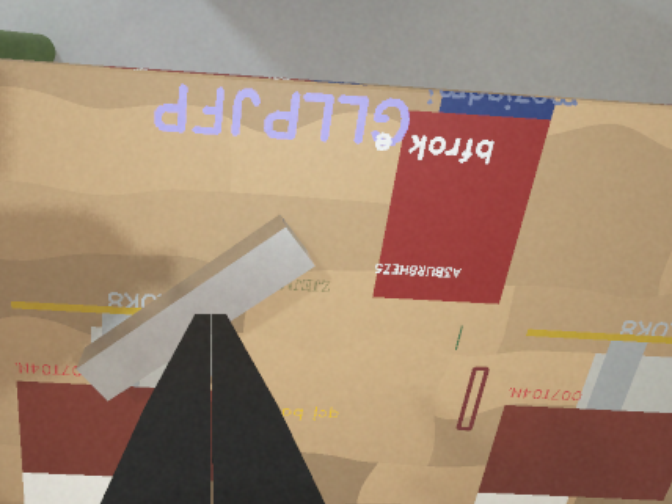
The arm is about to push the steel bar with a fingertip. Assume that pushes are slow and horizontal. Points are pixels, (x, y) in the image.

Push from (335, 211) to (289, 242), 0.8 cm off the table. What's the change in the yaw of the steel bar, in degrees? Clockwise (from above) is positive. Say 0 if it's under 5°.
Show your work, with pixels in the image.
In the image, it goes mostly left.
The center of mass is at (192, 309).
The push's line passes through the center of mass.
Pushing left, through the center of mass, slides it with almost no turn.
Answer: 0
